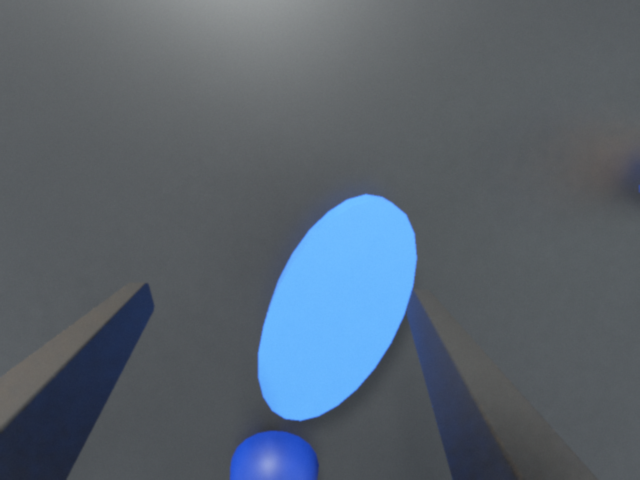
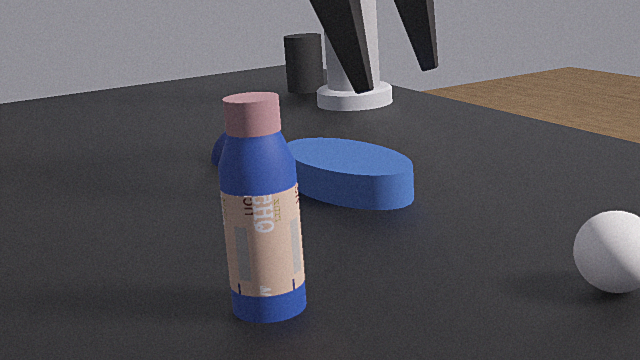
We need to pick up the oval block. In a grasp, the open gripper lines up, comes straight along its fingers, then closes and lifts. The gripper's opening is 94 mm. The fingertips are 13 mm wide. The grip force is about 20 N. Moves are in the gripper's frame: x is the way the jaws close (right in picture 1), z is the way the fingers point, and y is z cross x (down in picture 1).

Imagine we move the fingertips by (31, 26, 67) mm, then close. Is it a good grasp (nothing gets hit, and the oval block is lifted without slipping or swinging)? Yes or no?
Yes
